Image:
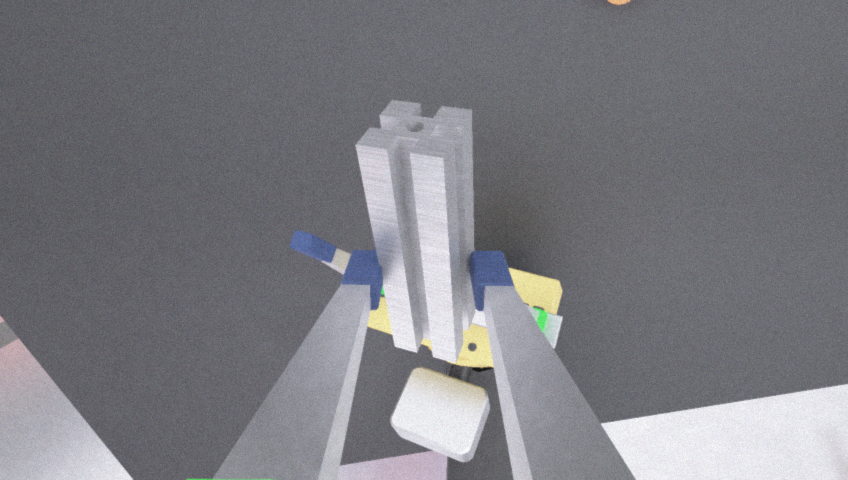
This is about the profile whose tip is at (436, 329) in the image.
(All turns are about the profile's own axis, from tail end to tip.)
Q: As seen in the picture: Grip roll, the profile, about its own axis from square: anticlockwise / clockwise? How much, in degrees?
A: clockwise, 20 deg
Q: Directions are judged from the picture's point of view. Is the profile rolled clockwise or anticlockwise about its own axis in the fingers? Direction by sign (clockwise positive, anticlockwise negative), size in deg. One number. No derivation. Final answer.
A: 20
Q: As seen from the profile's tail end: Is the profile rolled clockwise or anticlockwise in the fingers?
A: clockwise
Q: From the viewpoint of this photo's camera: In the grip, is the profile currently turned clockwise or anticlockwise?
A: clockwise
